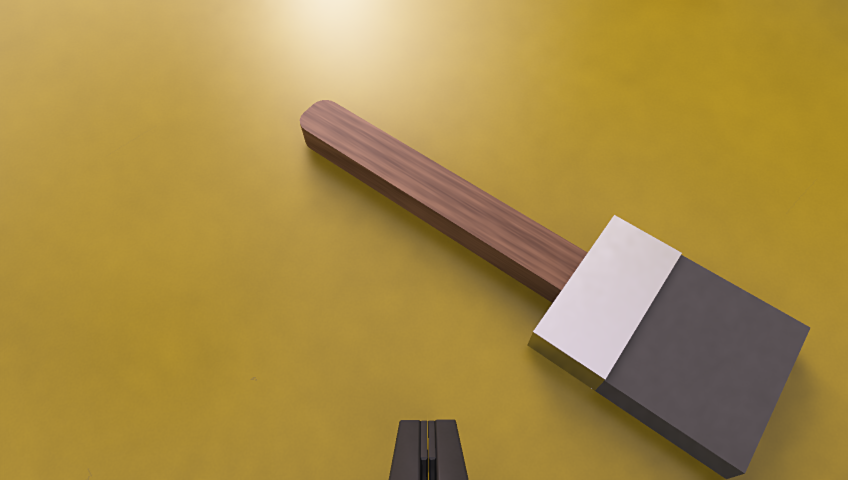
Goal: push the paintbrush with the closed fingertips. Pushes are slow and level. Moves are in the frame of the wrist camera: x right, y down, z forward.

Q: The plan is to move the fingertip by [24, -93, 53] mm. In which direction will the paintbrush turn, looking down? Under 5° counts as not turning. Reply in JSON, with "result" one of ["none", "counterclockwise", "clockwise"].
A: {"result": "clockwise"}
